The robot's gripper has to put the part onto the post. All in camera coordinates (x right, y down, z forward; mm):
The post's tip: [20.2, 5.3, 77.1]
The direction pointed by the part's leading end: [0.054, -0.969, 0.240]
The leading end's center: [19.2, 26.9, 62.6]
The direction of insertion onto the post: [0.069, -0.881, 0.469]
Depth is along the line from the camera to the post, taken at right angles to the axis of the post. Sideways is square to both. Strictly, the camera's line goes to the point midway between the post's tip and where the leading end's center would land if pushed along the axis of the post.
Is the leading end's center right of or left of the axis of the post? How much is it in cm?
Right, 0.15 cm
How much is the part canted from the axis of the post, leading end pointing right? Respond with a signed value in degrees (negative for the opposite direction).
3
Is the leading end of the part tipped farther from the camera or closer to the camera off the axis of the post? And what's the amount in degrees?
Closer, 14°
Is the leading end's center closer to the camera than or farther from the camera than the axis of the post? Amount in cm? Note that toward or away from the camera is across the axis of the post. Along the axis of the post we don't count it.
Closer, 0.24 cm
